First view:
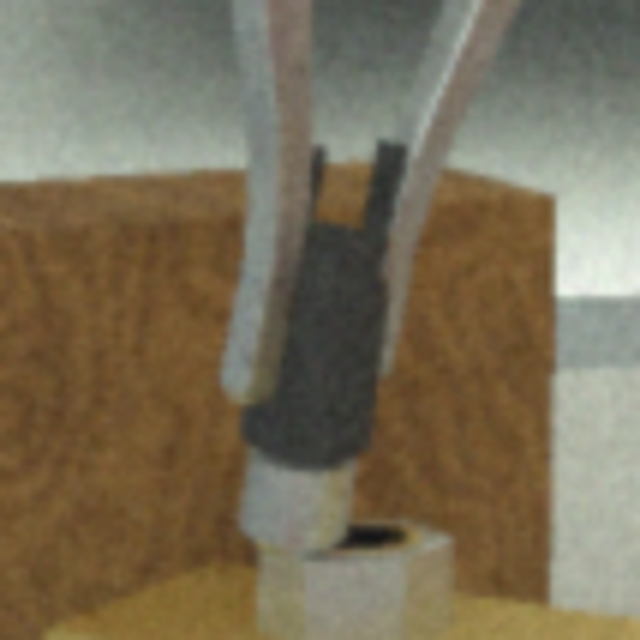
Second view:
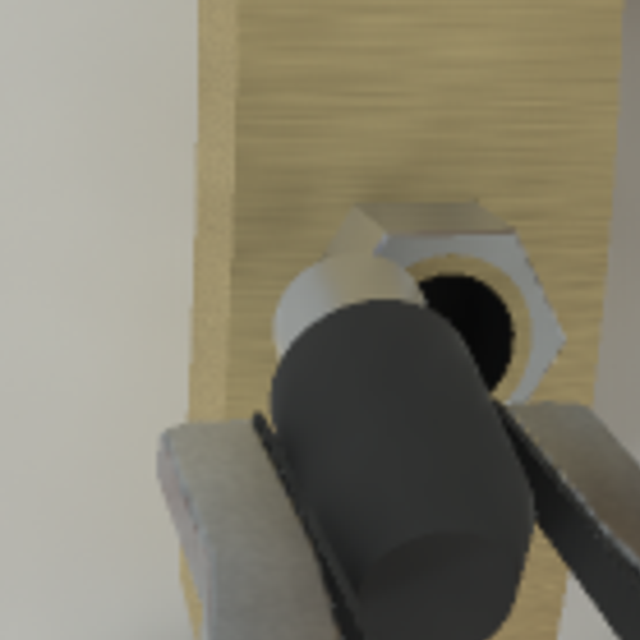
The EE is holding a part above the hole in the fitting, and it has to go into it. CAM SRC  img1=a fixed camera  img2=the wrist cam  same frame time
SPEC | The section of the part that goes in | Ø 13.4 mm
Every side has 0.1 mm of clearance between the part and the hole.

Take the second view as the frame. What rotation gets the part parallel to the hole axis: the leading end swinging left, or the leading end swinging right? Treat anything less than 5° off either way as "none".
none
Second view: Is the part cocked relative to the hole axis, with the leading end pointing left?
no
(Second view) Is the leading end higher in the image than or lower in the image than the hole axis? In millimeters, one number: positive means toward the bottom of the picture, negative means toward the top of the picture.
-4
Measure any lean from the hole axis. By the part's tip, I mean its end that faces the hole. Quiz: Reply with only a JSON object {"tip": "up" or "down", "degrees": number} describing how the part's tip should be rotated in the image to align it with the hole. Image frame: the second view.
{"tip": "down", "degrees": 10}
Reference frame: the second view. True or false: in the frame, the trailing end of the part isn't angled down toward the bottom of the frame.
False
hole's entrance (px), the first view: (355, 537)
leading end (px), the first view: (291, 542)
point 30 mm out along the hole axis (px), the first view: (358, 303)
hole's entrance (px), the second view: (443, 347)
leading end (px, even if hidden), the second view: (346, 313)
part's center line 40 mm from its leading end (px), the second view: (435, 596)
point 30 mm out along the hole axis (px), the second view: (563, 476)
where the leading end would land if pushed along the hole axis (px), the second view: (344, 310)
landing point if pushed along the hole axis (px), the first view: (291, 550)
